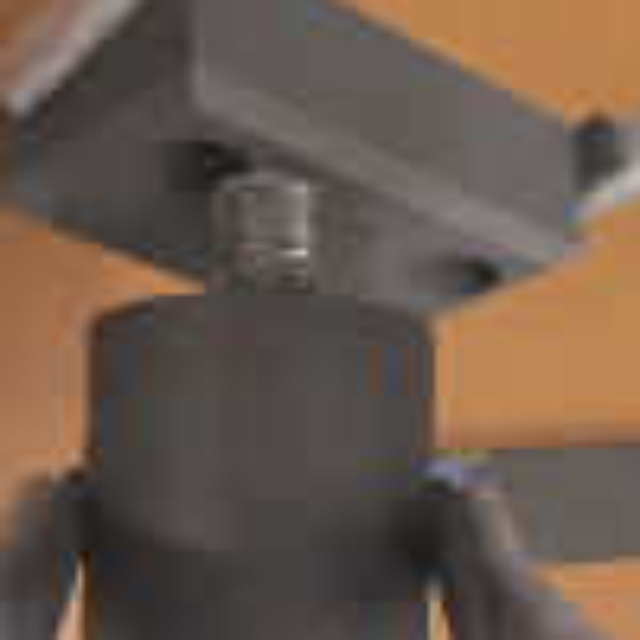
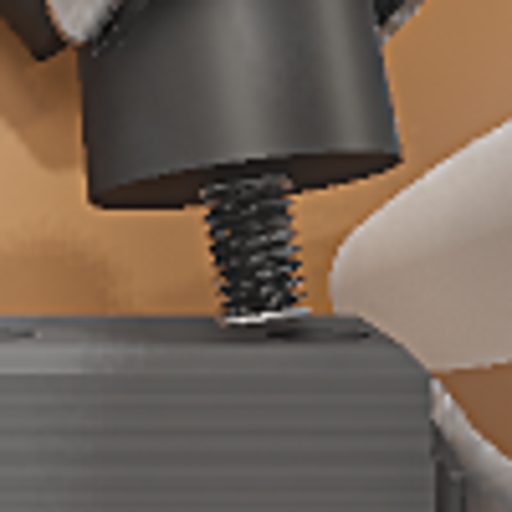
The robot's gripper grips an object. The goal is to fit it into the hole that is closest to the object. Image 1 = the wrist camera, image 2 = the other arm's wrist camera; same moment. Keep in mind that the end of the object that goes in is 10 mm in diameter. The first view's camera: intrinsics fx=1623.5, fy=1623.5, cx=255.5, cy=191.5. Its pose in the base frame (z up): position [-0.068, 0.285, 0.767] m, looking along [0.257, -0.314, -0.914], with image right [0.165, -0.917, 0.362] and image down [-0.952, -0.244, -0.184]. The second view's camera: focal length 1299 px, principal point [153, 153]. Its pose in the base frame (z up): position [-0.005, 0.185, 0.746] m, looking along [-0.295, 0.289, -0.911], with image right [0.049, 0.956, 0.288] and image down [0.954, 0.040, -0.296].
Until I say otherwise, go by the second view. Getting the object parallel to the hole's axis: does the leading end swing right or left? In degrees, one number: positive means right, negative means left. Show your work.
Leading end at [264, 322]
30 mm back along its center line: [224, 38]
If it were straight, that would be at [263, 28]
The difference has a component of 40.2 px left
At about 9.65 px/mm, that's 40.2 / 9.65 = 4.2 mm
Its back end leans asin(4.2 / 30) = 8° that way, so its leading end points right
So: -8

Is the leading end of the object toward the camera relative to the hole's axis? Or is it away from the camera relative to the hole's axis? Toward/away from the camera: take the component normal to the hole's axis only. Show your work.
The second view: leading end at [264, 322], hole at [317, 334]
The first view: leading end at [264, 190], hole at [196, 167]
Let g be the gap along the axis, d the offset away from the second view's camera, and s the offset to the right in the second view
s ≈ -5.5 mm
In the second view it looks 1.1 mm out along the axis: 0.99 g + 0.12 d = 1.1
In the first view it looks 6.7 mm across the axis (right is positive): -0.68 d - 0.73 s = 6.7
Solving: g = 1.6 mm, d = -3.9 mm
So: toward

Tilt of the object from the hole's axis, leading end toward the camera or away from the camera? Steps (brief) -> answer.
If it were straight, the object would be seen about 84° from end-on
It's seen about 91° from end-on
Its back end leans 91 - 84 = 7° away from the camera, so its leading end points toward the camera
So: toward

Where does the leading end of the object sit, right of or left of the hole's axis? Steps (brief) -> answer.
Leading end at [264, 322], hole at [317, 334]
Gap along the axis ≈ 1.6 mm
Pushed straight in, it lands at [264, 338]
Its miss has a component of 53.7 px left
Scale that way ≈ 9.77 px/mm
Offset = 53.7 / 9.77 = 5.5 mm
So: left

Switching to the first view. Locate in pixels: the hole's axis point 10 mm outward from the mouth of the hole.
[192, 260]

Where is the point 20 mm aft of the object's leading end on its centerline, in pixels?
[260, 394]

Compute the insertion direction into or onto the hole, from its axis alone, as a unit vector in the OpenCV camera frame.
[0.02, -0.87, 0.49]

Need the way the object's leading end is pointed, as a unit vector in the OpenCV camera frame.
[0.02, -0.95, 0.32]

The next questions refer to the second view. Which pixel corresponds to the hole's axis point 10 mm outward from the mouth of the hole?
[317, 238]

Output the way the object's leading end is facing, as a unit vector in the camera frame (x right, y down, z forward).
[0.12, 0.98, -0.16]

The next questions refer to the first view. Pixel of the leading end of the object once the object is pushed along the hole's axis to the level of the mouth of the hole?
[265, 175]

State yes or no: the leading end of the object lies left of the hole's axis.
no

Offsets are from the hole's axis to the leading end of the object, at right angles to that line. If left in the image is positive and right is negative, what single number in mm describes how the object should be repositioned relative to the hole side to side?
+6.7 mm
